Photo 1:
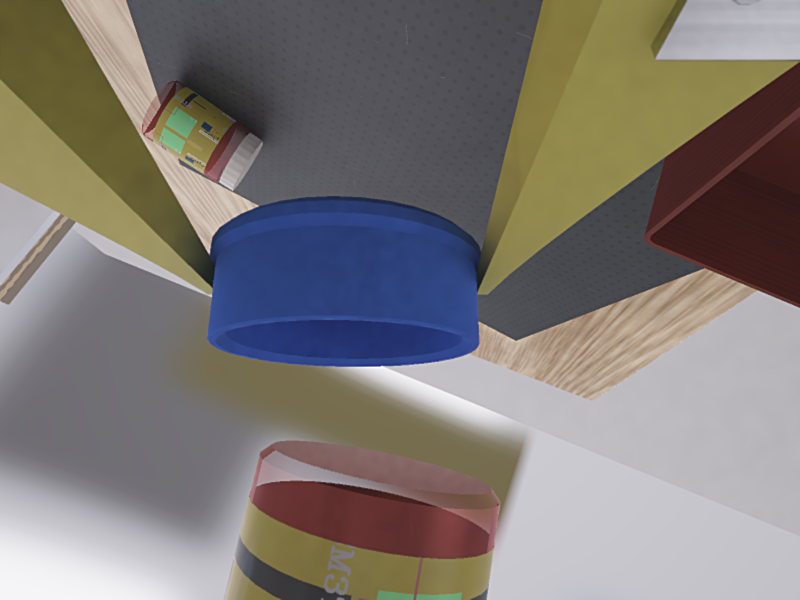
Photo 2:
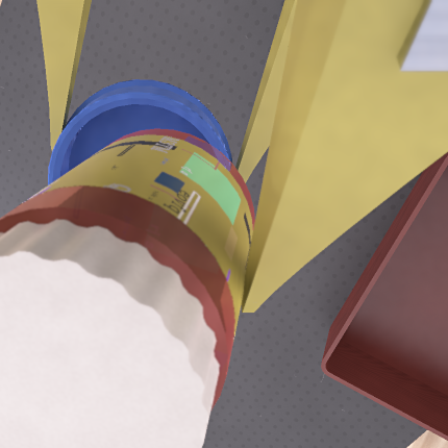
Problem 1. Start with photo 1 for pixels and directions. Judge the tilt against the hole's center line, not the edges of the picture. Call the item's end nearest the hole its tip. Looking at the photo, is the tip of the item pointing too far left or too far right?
It's pointing too far right.
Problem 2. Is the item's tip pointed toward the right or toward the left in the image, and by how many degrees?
Toward the right, 11°
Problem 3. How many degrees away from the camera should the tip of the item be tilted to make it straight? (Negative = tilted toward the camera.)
5°
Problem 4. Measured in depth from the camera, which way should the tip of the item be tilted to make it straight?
Away from the camera
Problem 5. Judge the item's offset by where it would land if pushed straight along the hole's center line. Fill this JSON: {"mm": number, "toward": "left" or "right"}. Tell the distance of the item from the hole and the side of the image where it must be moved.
{"mm": 8.4, "toward": "left"}
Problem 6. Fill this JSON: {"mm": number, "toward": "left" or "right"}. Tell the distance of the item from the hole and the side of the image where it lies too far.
{"mm": 8.4, "toward": "right"}
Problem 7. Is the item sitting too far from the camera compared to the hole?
No
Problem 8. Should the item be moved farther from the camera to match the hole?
Yes
